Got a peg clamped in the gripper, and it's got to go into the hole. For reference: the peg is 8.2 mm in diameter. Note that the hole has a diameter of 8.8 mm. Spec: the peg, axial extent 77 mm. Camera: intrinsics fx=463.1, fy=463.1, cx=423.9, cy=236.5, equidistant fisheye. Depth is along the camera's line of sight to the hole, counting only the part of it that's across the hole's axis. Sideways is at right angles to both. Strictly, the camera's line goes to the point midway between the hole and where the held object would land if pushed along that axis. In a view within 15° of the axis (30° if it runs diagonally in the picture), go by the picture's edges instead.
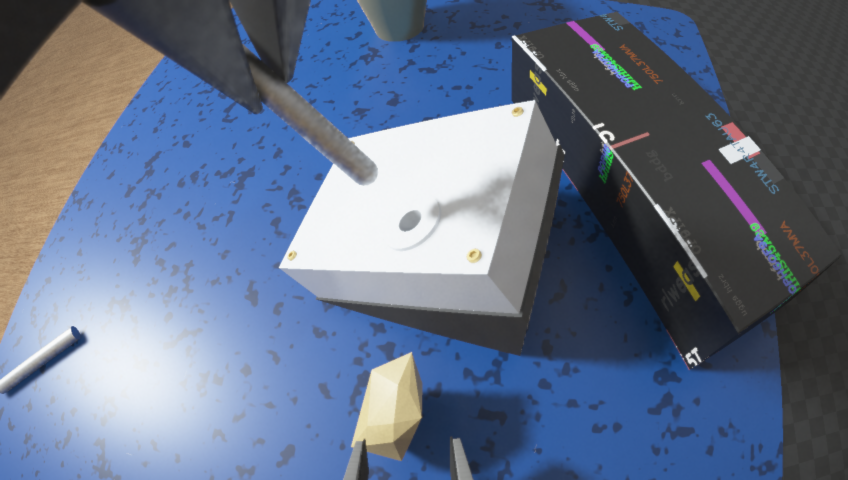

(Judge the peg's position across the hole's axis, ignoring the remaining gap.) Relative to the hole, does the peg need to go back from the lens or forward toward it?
Forward toward the lens, 0.9 mm.

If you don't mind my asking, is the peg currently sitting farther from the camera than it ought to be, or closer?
farther

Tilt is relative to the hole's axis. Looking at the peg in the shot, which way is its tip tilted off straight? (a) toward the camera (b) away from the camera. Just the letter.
a

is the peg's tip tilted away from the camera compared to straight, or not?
no
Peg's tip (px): (373, 180)
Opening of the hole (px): (410, 220)
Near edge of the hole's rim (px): (415, 227)
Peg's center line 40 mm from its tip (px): (273, 92)
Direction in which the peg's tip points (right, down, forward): [0.62, 0.54, 0.57]
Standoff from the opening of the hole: 20.2 mm
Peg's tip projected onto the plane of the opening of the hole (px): (409, 219)
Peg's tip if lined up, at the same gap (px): (374, 181)
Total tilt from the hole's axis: 8°
